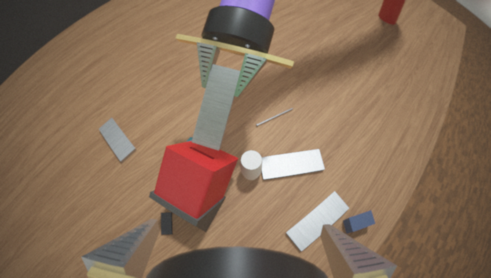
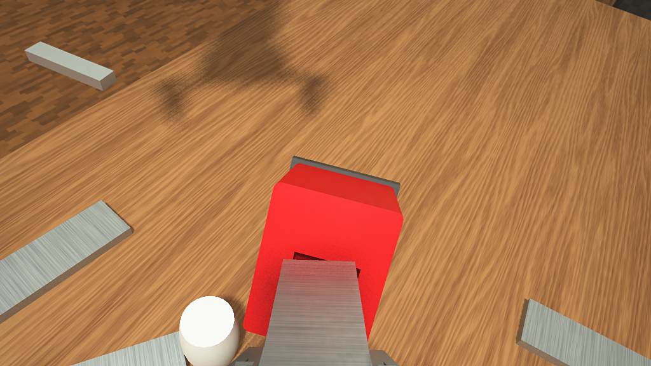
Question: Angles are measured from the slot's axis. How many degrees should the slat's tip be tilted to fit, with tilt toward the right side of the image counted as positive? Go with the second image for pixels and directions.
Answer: 6°
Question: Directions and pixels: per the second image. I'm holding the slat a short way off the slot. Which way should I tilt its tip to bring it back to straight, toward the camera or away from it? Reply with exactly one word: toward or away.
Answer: away
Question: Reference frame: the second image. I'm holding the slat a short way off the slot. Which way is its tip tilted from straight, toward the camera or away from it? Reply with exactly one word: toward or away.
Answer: toward
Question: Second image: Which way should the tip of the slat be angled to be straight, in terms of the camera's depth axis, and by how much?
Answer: Away from the camera, 3°
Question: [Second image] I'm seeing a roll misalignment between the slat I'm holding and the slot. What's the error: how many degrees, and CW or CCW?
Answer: 12° CCW
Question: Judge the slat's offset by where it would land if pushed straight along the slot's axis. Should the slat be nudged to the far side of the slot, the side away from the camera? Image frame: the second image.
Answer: Yes
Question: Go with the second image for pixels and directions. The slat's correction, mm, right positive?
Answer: 3.0 mm
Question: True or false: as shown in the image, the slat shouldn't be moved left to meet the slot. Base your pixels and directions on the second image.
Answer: True
